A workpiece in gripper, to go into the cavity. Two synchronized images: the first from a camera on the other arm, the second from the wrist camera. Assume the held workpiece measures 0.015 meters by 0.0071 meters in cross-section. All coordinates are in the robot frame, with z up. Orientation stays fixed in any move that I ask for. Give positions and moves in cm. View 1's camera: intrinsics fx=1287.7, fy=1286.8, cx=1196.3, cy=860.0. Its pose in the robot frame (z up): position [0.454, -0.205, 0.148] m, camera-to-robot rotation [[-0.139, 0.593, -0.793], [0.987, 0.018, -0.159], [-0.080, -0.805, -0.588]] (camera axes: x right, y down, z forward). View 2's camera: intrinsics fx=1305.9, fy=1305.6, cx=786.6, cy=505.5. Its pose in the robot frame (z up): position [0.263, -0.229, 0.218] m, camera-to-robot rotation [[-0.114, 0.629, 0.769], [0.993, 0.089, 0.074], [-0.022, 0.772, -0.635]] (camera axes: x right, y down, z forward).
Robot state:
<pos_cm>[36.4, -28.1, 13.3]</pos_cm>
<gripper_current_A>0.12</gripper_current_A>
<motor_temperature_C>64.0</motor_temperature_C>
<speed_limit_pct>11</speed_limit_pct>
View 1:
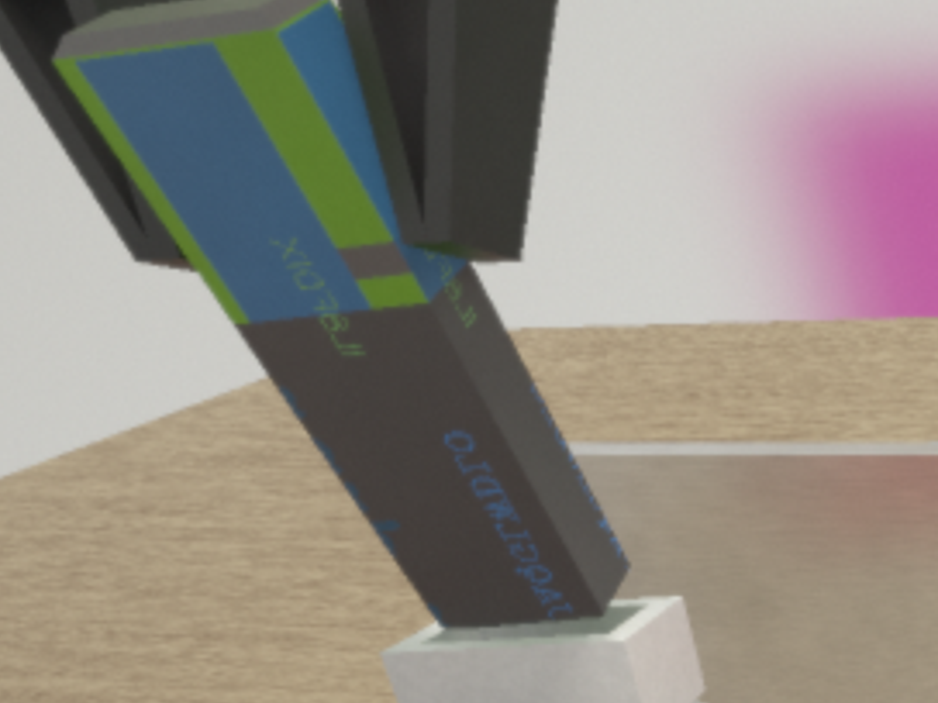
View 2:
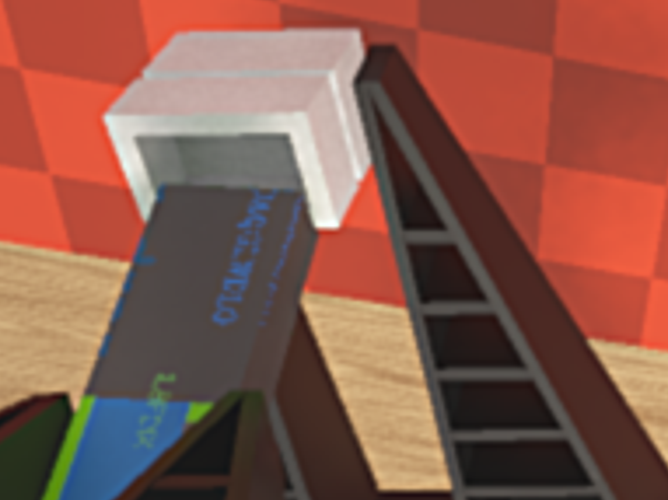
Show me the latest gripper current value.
0.12 A
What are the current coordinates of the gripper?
[36.4, -28.1, 13.3]
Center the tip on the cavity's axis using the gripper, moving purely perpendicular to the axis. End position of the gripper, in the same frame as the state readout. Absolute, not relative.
[36.2, -28.4, 13.3]
